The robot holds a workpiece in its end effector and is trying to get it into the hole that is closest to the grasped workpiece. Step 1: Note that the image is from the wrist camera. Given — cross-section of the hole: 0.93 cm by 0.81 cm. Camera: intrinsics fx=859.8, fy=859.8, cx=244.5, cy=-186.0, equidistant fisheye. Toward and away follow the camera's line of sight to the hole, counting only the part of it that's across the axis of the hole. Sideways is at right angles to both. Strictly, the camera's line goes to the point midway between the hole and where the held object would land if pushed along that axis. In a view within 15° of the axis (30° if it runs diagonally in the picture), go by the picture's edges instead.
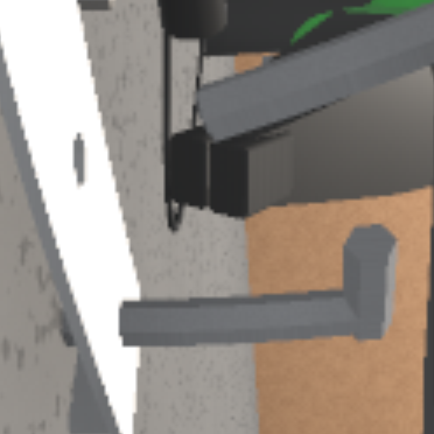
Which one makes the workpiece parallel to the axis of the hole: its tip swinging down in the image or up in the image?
up
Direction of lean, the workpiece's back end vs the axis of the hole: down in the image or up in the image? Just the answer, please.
up
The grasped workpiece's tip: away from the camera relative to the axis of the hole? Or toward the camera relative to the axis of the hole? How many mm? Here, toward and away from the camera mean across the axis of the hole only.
Hard to tell from this view: probably between 11.0 mm toward and 0.0 mm. A closer look or another angle would help.
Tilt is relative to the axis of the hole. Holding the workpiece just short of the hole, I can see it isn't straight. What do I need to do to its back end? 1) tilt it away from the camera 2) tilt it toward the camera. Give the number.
1
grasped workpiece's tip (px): [204, 114]
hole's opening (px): [80, 159]
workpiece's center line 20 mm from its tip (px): [335, 69]
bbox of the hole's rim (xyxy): [73, 130, 86, 187]
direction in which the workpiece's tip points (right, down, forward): [-0.93, 0.36, 0.05]
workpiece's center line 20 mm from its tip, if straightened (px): [343, 104]
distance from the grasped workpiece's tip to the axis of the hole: 6.4 mm
